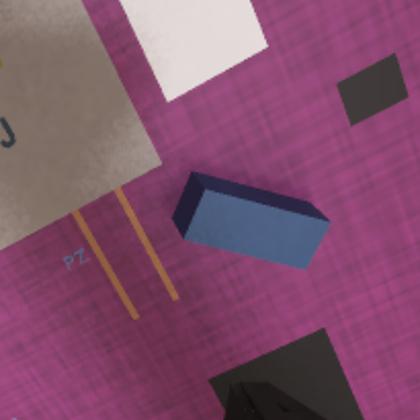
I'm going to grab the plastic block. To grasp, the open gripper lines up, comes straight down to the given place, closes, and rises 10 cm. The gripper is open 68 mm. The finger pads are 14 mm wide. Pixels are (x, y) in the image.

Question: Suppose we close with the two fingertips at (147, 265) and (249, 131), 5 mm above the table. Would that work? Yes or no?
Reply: Yes
